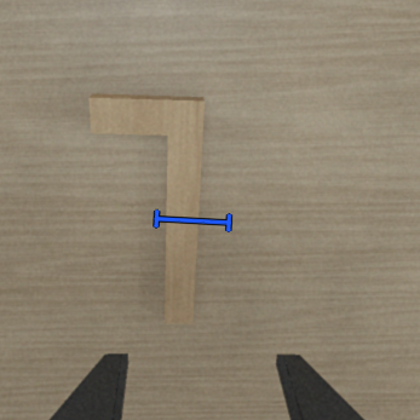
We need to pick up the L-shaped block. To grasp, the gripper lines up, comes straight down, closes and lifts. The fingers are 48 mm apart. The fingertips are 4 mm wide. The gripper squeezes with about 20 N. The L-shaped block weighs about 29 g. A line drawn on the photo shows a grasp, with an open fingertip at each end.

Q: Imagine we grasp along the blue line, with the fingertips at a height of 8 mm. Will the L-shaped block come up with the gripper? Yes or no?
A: Yes
